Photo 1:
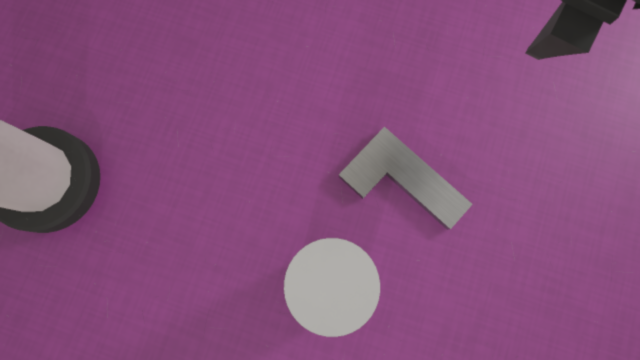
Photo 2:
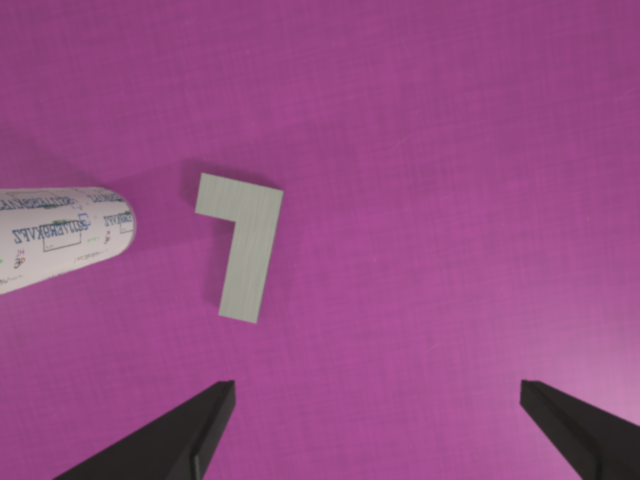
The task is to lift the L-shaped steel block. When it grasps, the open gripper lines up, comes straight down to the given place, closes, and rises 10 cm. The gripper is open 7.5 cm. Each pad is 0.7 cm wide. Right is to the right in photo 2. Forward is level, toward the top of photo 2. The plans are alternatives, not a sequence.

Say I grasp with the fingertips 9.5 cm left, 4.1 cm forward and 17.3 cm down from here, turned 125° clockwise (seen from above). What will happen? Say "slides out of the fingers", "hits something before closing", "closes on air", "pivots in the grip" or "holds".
closes on air

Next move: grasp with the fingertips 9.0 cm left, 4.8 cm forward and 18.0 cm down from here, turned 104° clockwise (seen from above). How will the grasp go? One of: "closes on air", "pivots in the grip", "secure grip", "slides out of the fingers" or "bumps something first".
secure grip

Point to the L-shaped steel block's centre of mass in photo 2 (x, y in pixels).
(244, 240)
